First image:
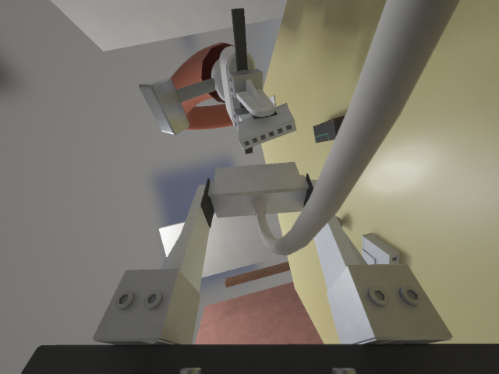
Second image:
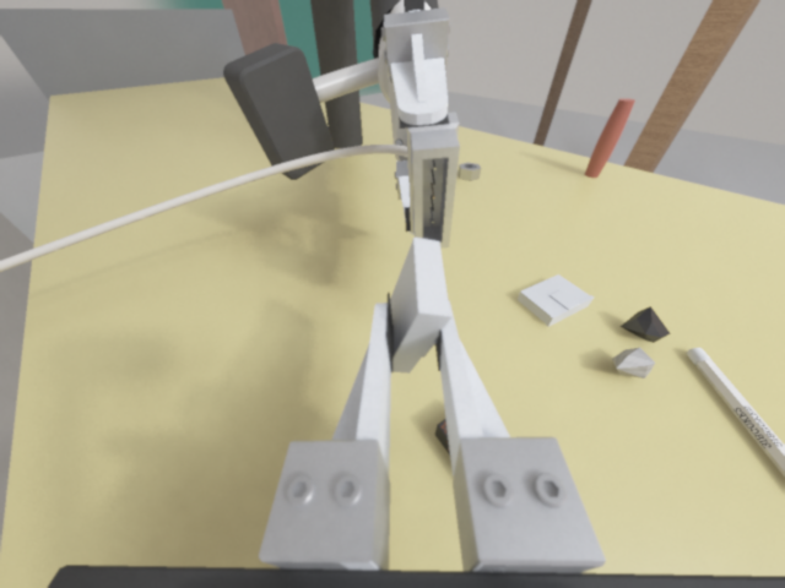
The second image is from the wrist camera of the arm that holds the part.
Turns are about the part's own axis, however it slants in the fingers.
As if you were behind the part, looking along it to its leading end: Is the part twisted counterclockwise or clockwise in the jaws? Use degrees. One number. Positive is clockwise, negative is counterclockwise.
+18

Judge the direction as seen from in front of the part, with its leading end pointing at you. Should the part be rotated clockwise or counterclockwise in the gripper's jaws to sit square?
clockwise

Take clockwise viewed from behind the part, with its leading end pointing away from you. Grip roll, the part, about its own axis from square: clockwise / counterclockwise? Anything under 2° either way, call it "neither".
clockwise

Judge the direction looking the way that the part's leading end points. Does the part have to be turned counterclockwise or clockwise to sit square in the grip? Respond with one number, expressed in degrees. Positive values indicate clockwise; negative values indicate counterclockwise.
-18
